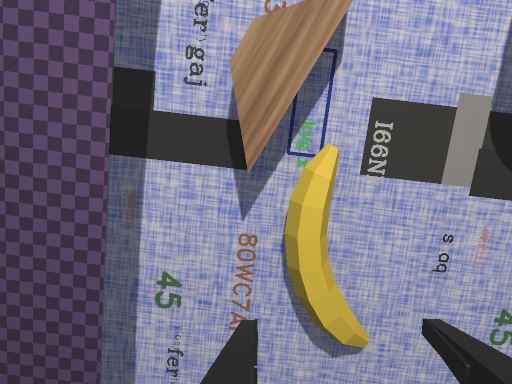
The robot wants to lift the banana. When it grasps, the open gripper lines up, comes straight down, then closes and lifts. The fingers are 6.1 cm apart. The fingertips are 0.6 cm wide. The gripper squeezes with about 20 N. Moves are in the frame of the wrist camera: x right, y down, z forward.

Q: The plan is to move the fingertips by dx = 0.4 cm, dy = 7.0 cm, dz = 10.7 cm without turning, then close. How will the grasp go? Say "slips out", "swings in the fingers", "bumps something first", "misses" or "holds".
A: misses
